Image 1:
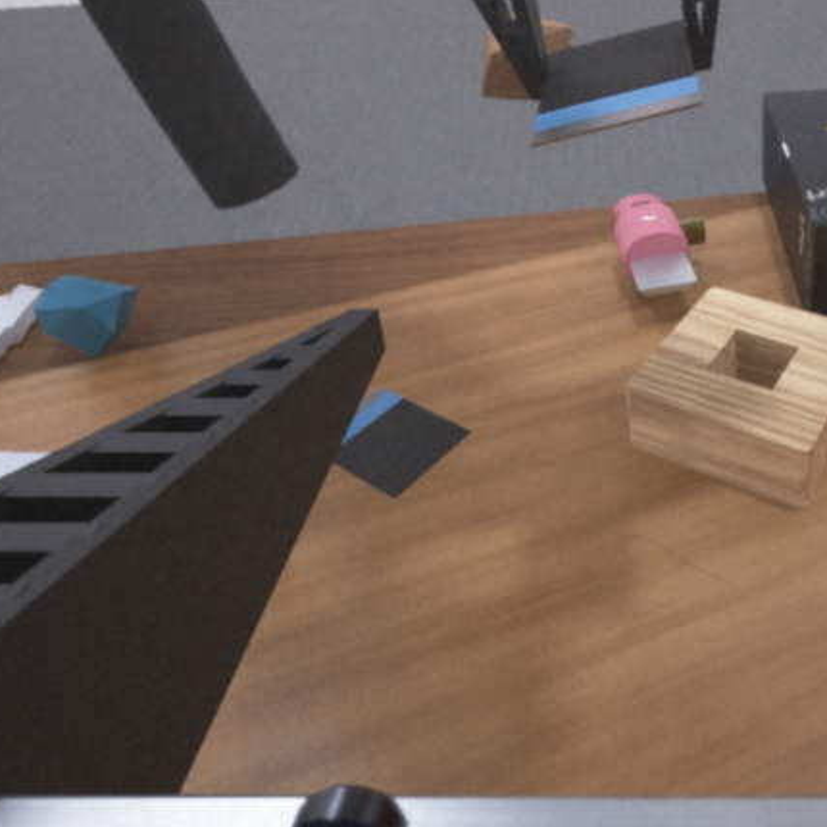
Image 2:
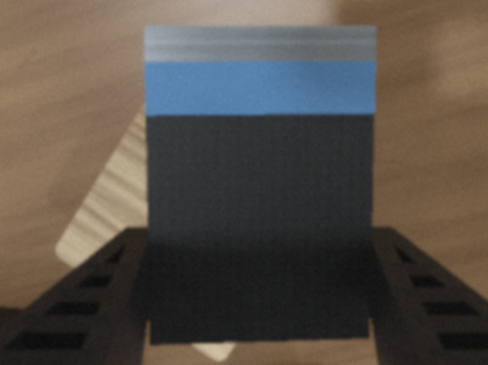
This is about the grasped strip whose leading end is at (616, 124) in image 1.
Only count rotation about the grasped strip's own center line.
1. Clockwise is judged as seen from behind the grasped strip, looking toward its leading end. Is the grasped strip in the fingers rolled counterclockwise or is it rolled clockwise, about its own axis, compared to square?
Clockwise
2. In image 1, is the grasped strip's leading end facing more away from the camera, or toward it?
Toward
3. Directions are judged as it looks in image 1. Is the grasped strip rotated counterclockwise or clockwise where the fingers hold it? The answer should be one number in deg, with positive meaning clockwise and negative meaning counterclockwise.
-4
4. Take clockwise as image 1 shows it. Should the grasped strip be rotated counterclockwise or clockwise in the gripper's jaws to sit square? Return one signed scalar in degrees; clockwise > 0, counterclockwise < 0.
+4
